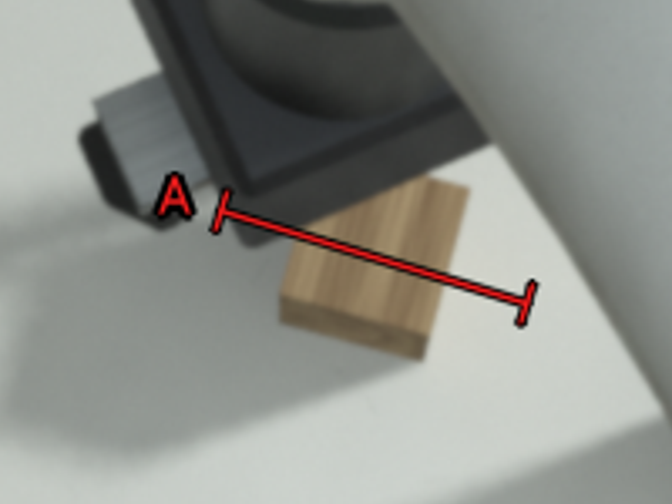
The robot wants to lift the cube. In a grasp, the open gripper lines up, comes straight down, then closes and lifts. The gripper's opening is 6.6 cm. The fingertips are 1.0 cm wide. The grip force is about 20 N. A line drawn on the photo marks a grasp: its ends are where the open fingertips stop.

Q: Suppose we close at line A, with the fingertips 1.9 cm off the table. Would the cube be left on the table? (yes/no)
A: no
